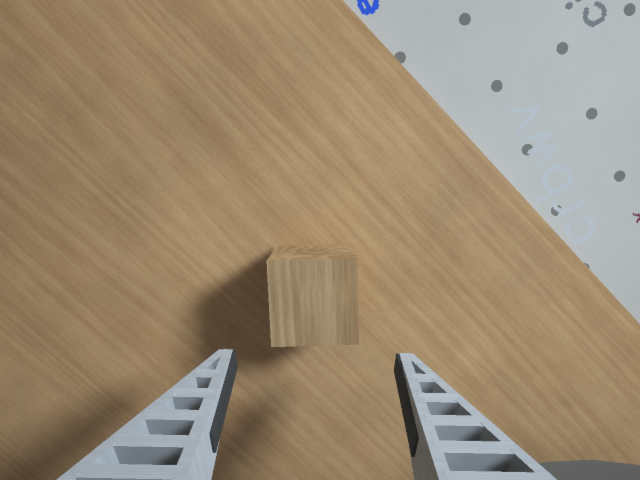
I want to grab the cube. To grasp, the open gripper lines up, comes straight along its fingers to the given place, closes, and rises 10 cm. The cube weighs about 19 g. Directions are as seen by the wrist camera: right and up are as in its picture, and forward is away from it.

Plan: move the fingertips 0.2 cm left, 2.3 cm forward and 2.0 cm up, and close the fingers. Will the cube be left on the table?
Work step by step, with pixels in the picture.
Open fingertips: [244, 288] and [378, 291]
Their height above the table: 1.4 cm
Way in: clear.
The fingers overlap it by 2.0 cm from their tips.
Width at the pads: 3.1 cm
Once gripped, the pads press on it head-on.
Weight: about 19 g
Center of mass: [314, 290]
The pads can hold that.
Answer: No.
